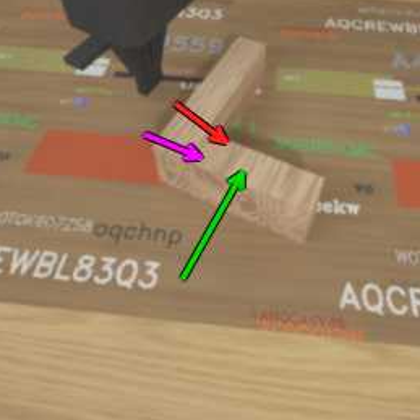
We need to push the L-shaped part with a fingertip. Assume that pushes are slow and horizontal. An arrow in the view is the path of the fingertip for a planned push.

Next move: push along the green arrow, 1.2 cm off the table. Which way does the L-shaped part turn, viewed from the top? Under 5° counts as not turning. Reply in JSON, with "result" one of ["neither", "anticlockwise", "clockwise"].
{"result": "anticlockwise"}
